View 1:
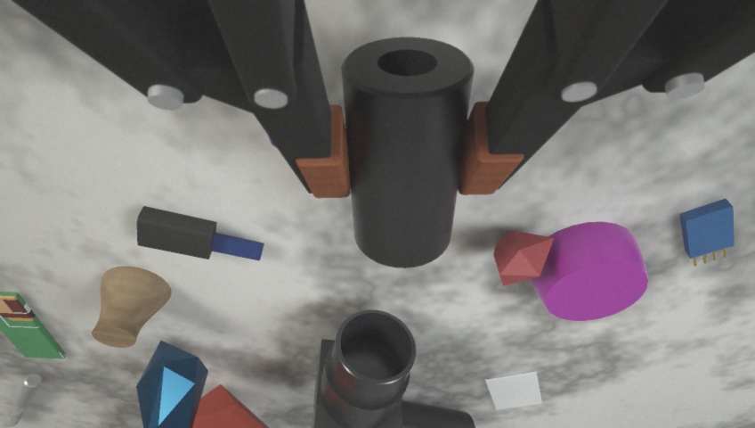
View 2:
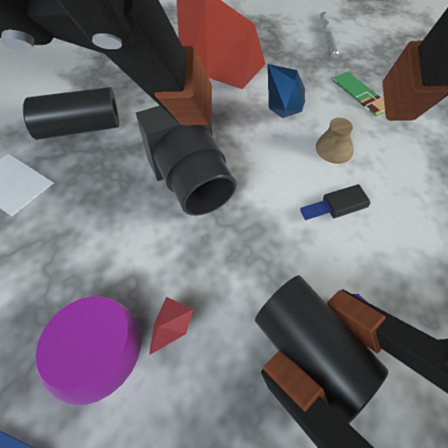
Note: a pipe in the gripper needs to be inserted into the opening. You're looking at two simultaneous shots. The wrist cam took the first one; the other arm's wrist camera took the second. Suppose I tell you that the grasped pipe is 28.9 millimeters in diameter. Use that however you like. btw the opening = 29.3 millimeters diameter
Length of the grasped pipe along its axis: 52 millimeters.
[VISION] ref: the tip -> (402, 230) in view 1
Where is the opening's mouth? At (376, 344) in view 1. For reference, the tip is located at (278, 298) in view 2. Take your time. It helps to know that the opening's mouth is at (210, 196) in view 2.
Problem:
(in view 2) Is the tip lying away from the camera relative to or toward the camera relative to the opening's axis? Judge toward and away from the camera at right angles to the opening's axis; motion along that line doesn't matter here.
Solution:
Away
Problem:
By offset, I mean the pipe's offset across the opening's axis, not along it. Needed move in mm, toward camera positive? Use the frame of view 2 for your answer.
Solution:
0.8 mm
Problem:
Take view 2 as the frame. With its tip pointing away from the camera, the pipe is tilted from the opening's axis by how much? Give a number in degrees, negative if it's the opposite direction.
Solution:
-3
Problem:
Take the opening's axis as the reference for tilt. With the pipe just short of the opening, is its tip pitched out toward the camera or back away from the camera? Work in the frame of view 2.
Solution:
Out toward the camera
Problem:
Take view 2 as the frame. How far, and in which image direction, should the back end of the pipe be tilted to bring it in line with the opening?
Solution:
11° to the left
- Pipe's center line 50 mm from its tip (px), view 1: (407, 71)
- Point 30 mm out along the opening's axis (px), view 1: (392, 301)
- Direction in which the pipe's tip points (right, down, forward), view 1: [0.02, 0.72, 0.69]
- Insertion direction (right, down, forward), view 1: [-0.19, 0.71, 0.68]
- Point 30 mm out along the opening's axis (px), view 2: (234, 240)
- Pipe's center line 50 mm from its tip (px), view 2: (361, 394)
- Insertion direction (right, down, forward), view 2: [-0.50, -0.66, 0.56]
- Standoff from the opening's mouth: 66.2 mm
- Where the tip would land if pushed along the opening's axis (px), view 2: (218, 192)
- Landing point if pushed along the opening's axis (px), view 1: (364, 343)
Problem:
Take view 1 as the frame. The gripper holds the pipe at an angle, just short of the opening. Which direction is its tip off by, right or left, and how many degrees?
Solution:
Right, 12 degrees
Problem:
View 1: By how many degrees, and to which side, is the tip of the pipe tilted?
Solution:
12° to the right
